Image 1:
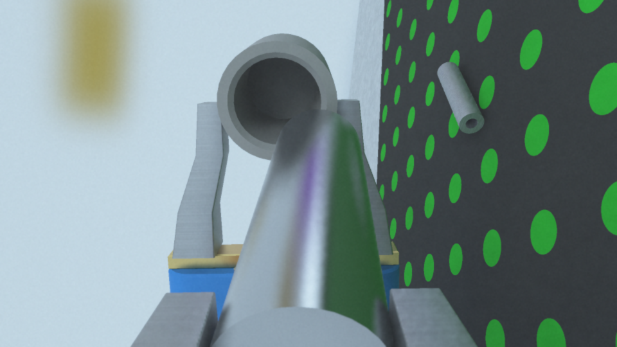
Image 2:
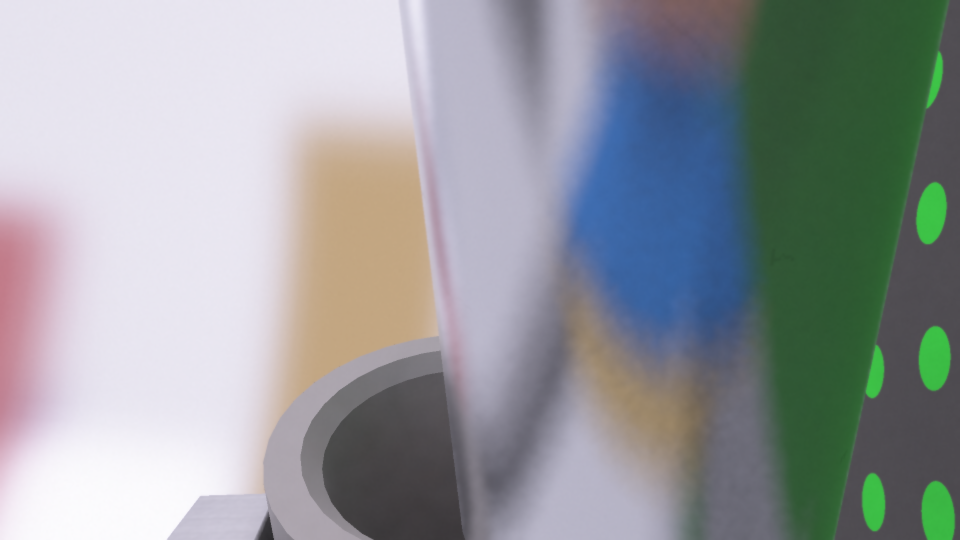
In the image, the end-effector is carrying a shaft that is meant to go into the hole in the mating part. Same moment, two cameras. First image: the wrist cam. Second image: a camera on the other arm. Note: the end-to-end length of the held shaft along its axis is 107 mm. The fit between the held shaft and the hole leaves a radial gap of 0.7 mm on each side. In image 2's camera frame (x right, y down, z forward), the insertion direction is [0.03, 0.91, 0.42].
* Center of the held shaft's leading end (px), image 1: [318, 150]
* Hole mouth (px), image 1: [277, 103]
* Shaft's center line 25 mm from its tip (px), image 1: [316, 177]
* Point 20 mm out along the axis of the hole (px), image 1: [273, 115]
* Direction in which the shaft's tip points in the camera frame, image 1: [0.05, -0.39, 0.92]
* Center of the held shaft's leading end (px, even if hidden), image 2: [636, 496]
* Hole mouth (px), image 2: [469, 433]
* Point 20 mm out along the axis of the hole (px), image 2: [462, 265]
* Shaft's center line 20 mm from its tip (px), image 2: [643, 293]
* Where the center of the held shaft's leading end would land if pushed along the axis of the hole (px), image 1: [318, 146]
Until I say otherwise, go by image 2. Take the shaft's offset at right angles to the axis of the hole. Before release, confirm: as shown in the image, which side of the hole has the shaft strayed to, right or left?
Right
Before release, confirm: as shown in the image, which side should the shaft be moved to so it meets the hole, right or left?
Left
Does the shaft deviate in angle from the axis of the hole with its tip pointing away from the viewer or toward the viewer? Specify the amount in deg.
4° away
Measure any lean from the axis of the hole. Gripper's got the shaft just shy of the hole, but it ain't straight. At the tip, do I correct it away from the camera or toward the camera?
Toward
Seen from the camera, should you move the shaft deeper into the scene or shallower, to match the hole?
Deeper
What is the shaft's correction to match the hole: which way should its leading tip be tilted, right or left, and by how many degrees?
Left, 3 degrees
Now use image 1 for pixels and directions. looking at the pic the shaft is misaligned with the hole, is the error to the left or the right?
to the right
